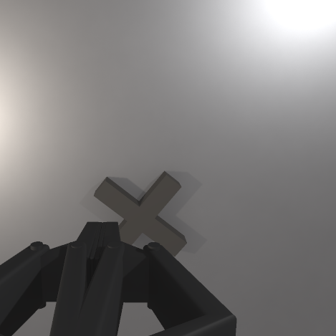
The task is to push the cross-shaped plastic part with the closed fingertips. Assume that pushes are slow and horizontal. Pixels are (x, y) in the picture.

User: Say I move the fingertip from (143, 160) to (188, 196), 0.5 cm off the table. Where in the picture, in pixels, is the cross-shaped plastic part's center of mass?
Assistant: (140, 216)

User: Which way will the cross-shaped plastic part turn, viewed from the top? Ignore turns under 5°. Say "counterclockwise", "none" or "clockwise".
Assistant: clockwise
